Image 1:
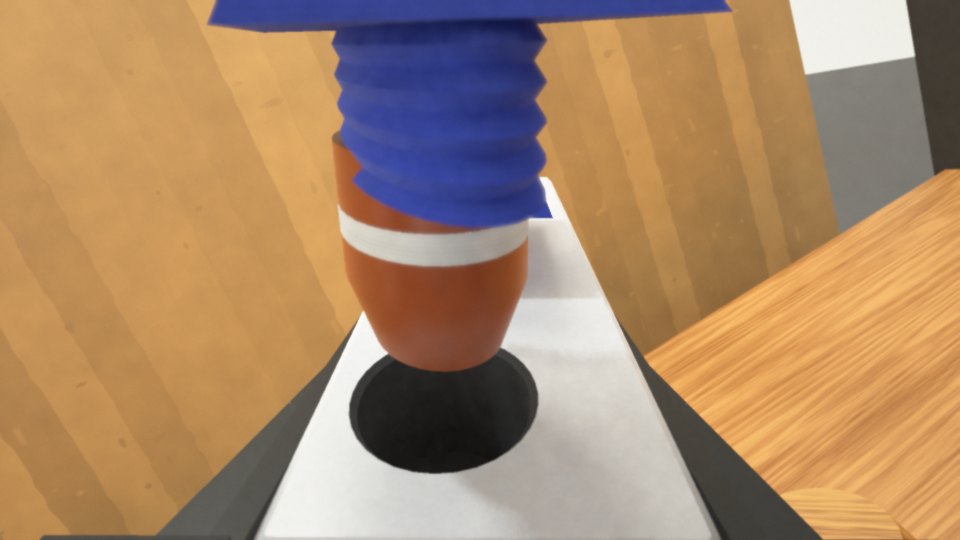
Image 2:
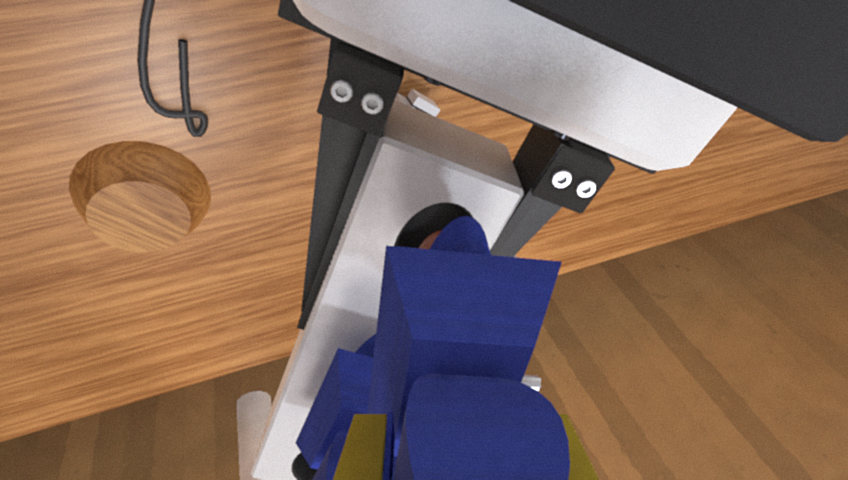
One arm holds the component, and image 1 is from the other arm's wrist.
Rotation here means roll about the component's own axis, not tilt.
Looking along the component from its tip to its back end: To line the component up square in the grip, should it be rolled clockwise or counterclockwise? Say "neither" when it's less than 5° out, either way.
Clockwise

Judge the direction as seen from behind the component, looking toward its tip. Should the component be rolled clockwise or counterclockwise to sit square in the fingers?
Counterclockwise

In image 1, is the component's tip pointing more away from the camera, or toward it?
Away
